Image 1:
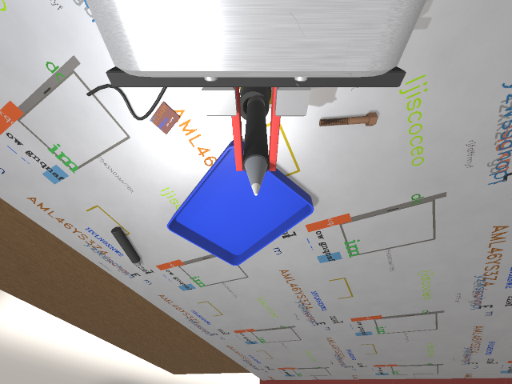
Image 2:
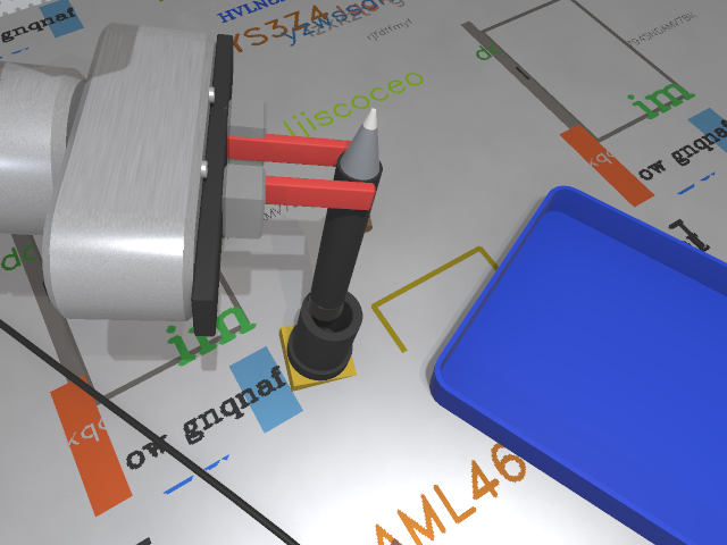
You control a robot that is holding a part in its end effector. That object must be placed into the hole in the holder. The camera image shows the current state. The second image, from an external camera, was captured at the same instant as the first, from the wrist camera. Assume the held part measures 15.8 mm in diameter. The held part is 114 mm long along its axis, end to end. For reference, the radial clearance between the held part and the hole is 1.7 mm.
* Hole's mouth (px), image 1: (253, 107)
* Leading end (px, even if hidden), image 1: (256, 104)
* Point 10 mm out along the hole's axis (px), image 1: (252, 112)
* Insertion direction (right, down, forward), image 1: [0.05, -0.73, 0.68]
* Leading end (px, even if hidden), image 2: (324, 307)
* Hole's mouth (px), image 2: (332, 312)
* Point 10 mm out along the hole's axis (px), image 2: (335, 302)
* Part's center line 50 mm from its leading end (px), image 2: (341, 239)
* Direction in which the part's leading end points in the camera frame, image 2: [-0.18, 0.58, 0.79]
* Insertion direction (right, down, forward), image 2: [-0.21, 0.53, 0.82]
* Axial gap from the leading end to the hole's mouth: 1 mm
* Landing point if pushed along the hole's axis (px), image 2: (324, 308)
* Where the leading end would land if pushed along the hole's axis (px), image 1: (256, 104)

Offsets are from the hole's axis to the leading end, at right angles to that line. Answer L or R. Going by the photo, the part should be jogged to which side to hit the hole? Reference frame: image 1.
L

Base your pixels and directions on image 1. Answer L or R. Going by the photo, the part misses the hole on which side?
R

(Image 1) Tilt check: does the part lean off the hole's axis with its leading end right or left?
Left

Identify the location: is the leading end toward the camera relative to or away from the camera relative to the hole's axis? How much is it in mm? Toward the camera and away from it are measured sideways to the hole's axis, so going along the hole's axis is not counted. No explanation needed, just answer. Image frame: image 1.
Toward, 4 mm

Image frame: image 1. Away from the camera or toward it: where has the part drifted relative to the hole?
Toward it

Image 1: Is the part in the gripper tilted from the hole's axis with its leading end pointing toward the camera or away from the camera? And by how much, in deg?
Away, 2 degrees

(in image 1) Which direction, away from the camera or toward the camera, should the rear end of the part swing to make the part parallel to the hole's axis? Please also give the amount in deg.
Away, 2 degrees
